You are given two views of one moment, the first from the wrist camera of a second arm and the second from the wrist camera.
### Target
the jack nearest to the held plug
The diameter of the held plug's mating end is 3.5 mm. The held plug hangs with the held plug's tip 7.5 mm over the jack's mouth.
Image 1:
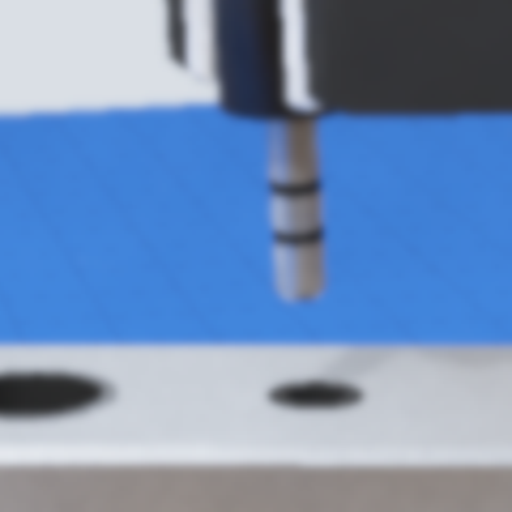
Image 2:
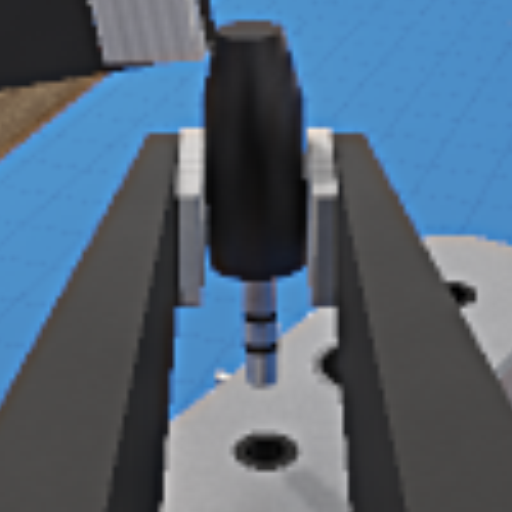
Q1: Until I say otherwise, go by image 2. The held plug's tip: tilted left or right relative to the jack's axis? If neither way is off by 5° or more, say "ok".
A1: ok
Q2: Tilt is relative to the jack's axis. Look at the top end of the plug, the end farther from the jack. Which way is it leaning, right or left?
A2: Left
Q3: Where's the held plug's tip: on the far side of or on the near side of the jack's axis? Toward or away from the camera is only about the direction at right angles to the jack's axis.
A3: Far side
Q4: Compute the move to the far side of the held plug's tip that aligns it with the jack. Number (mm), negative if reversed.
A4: -1
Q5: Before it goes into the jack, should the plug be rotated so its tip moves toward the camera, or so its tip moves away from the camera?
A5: It should be rotated so its tip moves away from the camera.
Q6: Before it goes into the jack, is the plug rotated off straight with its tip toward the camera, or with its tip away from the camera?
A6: It's rotated with its tip toward the camera.
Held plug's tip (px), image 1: [301, 295]
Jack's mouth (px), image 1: [315, 395]
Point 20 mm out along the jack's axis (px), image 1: [312, 117]
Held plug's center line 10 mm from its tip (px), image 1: [293, 158]
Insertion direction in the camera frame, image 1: [0.03, 0.98, 0.19]
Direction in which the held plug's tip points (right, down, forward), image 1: [0.07, 0.97, 0.25]
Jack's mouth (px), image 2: [265, 451]
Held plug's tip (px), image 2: [262, 383]
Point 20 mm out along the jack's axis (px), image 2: [266, 284]
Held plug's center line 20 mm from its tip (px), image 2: [256, 205]
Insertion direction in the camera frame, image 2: [0.00, 0.91, 0.41]
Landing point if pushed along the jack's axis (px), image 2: [262, 443]
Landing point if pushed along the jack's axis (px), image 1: [302, 399]
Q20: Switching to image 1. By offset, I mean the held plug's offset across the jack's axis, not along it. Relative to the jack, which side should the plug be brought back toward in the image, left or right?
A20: Right
